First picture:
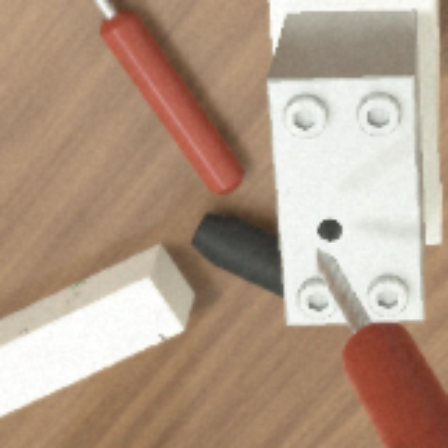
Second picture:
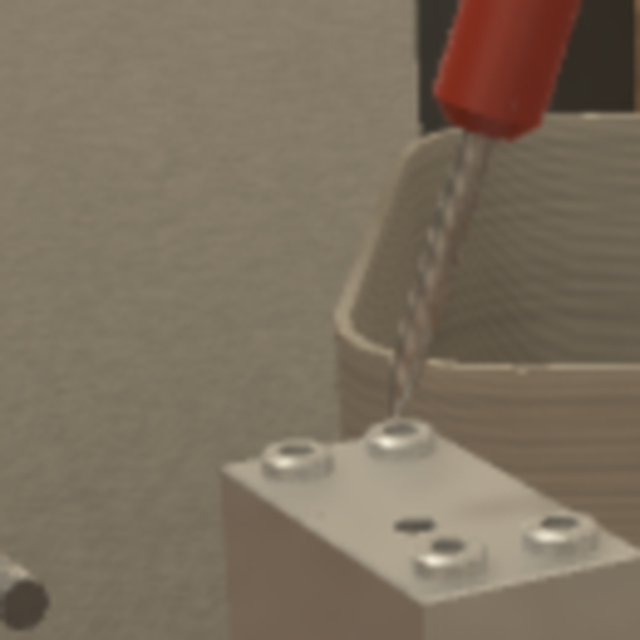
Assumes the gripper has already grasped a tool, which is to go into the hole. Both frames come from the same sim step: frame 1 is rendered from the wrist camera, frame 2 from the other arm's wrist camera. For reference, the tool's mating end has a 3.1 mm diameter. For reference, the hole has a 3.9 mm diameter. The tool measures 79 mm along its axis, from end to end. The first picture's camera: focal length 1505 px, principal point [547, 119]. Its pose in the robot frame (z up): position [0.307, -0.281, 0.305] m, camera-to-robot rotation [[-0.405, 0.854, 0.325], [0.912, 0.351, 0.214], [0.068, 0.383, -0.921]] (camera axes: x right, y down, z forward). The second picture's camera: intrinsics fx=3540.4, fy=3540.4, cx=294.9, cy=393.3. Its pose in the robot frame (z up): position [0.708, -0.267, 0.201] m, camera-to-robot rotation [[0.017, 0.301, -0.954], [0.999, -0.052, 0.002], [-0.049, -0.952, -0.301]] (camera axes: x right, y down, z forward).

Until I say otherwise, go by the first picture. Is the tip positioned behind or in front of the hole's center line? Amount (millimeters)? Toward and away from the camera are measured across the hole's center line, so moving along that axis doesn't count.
In front, 1.5 mm

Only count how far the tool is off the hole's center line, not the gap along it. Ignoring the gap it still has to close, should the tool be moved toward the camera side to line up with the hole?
No

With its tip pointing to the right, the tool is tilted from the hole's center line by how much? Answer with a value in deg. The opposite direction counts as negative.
-20

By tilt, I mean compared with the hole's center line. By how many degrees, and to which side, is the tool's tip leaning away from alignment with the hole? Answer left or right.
20 degrees, left

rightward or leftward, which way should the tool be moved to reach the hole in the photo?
rightward
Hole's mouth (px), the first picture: [330, 230]
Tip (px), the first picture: [317, 248]
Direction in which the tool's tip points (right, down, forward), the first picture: [-0.40, -0.41, 0.82]
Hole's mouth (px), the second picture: [415, 525]
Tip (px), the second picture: [390, 420]
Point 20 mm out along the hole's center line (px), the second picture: [406, 310]
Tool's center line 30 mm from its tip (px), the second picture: [490, 97]
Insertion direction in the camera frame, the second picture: [0.05, 0.95, 0.30]
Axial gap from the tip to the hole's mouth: 9.6 mm
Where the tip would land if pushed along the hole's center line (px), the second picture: [394, 522]
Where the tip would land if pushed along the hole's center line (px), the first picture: [322, 220]

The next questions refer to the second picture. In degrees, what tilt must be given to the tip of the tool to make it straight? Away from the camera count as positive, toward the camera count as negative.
+6°

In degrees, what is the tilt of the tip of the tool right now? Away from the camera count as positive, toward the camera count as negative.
-6°
